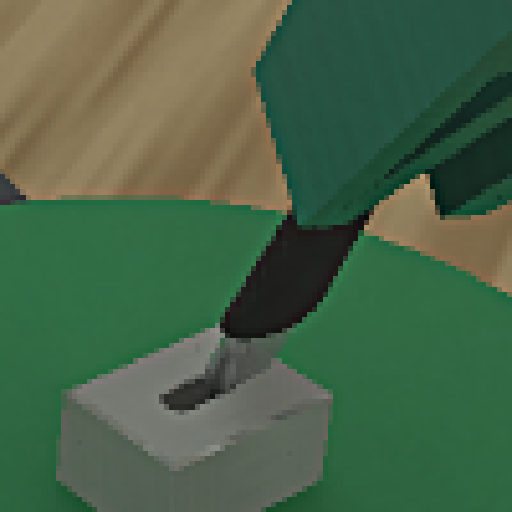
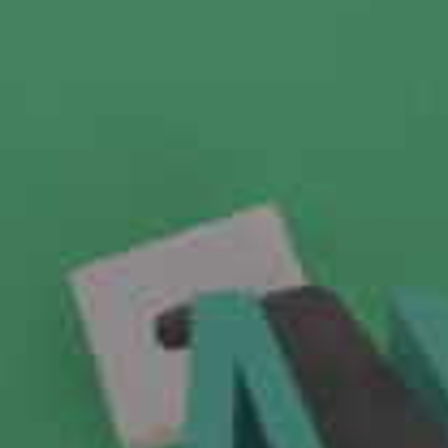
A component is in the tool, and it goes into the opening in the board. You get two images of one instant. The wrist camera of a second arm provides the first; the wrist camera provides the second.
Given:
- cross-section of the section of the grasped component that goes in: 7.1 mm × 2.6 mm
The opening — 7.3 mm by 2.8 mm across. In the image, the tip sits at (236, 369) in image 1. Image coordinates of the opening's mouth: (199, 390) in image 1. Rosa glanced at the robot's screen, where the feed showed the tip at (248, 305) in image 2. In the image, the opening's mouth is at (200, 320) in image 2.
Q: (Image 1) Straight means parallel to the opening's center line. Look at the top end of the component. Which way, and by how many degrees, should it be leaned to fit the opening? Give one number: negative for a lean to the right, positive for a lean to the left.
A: +16.5°
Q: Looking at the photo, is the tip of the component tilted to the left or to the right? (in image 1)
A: To the left.
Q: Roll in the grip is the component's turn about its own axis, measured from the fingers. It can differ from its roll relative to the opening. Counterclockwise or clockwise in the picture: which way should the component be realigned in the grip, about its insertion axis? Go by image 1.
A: clockwise
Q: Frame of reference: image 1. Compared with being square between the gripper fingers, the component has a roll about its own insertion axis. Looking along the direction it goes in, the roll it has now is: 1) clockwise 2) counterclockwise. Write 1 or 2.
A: 2
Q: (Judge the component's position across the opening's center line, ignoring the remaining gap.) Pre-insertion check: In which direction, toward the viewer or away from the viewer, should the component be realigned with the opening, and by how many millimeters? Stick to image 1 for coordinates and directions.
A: Toward the viewer, 2.7 mm
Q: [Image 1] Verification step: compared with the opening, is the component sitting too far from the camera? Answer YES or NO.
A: YES
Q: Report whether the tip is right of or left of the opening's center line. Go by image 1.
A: right
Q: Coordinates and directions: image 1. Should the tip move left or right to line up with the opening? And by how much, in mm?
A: 2.6 mm left
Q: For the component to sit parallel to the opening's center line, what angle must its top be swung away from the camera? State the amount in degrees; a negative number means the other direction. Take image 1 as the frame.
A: 14.0
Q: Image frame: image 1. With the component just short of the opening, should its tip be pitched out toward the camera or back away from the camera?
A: Out toward the camera
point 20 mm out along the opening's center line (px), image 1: (226, 166)
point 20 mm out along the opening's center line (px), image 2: (199, 268)
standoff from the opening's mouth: 0.6 mm
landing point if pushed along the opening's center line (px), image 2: (247, 307)
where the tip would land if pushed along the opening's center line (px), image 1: (235, 375)
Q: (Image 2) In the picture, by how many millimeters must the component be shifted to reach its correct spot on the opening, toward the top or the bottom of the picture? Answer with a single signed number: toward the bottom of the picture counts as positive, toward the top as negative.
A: +0.8 mm
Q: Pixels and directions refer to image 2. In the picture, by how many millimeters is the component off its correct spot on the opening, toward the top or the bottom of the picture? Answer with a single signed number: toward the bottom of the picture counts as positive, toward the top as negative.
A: -0.8 mm
